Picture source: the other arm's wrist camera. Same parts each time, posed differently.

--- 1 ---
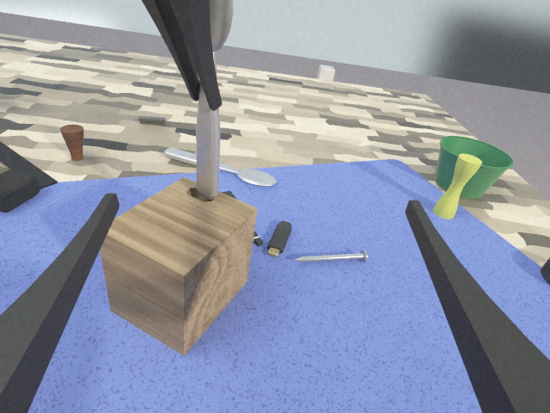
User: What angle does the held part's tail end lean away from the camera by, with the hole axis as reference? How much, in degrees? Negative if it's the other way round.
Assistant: 1
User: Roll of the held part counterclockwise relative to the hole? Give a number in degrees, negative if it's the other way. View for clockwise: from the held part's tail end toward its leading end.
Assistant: -8

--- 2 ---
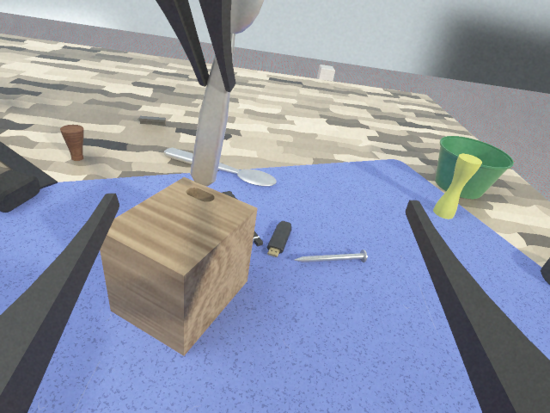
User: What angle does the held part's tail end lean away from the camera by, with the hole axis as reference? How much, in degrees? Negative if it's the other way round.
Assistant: 2
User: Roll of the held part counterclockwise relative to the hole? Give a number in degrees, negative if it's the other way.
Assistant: 13

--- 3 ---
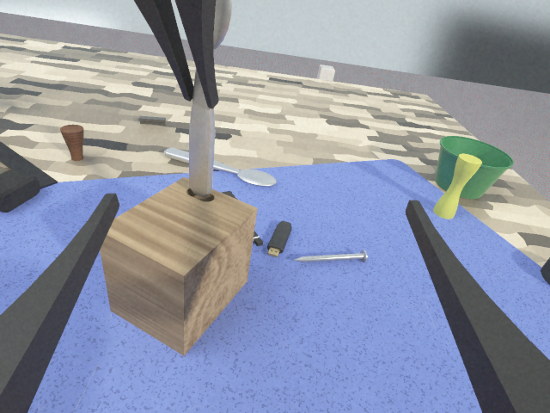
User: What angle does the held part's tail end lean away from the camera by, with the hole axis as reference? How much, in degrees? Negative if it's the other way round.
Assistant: 0
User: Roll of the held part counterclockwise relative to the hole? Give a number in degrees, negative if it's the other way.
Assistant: 0

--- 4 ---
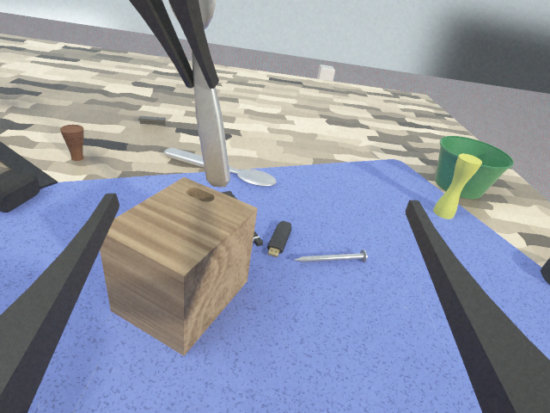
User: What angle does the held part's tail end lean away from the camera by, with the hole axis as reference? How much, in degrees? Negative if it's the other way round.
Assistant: 9
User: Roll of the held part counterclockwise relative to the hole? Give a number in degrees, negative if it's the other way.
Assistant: 7

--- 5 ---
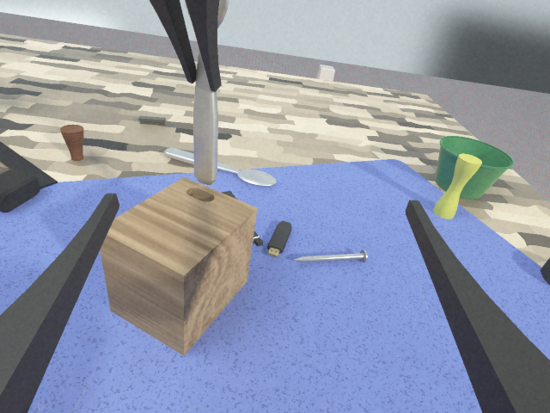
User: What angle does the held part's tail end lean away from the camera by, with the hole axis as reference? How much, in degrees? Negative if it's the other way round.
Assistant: 8
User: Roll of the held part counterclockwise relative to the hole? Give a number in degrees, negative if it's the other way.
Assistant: 0

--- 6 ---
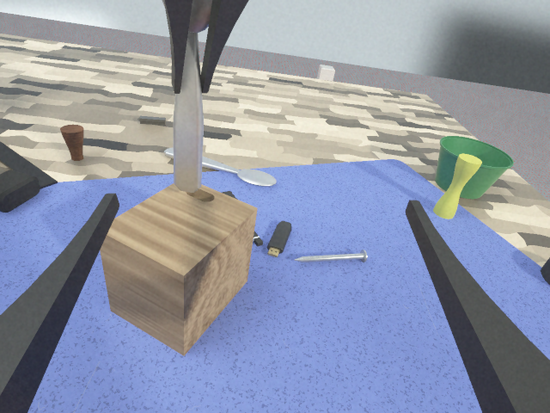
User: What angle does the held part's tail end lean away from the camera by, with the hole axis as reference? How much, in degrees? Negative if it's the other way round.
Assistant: 0
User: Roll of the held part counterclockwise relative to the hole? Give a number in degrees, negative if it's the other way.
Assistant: 22
